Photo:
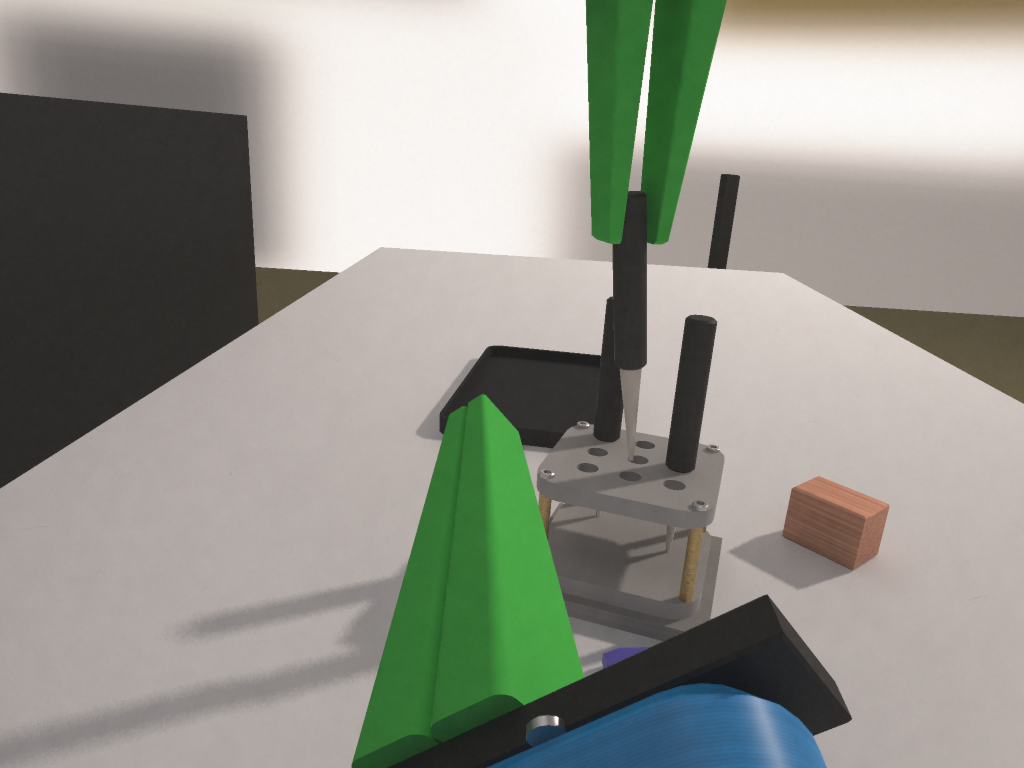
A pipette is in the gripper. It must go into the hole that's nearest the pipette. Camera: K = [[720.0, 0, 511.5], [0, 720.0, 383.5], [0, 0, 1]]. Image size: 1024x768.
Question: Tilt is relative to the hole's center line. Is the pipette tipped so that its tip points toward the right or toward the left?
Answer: Its tip points toward the right.

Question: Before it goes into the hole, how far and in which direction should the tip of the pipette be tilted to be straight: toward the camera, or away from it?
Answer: 3.7° toward the camera

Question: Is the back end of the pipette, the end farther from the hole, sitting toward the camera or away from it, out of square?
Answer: Toward the camera

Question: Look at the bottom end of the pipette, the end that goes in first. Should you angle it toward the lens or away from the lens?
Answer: toward
